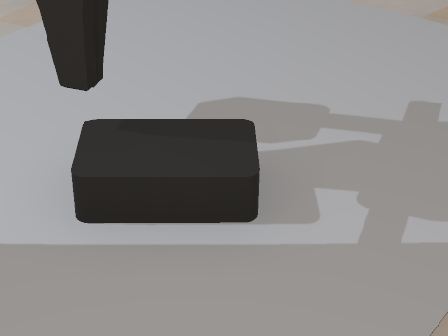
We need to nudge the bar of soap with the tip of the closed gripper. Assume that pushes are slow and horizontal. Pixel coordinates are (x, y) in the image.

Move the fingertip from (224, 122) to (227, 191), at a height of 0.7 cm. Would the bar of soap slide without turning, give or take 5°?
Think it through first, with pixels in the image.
In the image, it goes mostly down.
The center of mass is at (167, 168). Projected to the push's height, it's at (168, 178).
The push's line passes right of the center of mass.
Pushing down, right of the center of mass, turns it clockwise.
Answer: No
